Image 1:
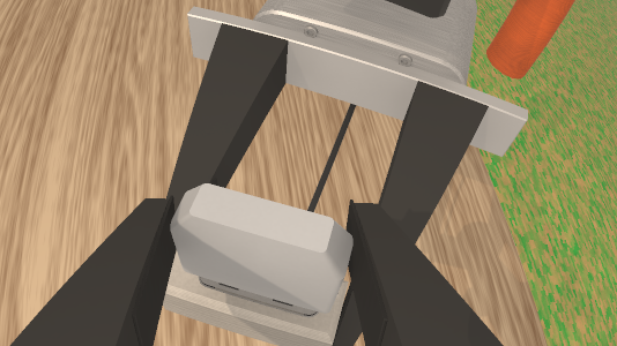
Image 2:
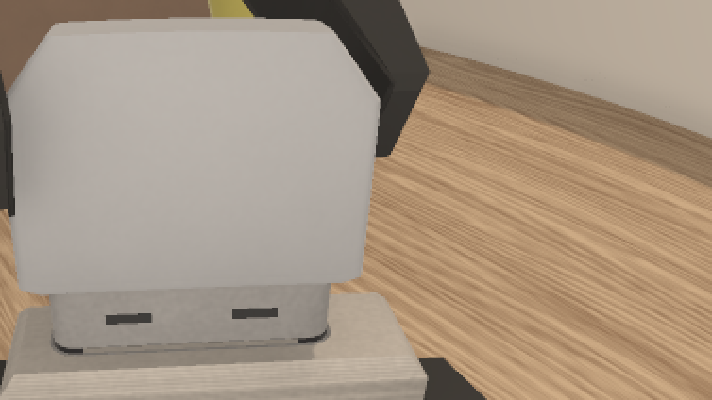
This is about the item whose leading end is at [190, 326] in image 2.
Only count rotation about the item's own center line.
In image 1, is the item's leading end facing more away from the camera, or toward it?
away
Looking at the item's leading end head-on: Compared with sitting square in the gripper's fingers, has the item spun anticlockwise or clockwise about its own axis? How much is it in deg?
17° anticlockwise
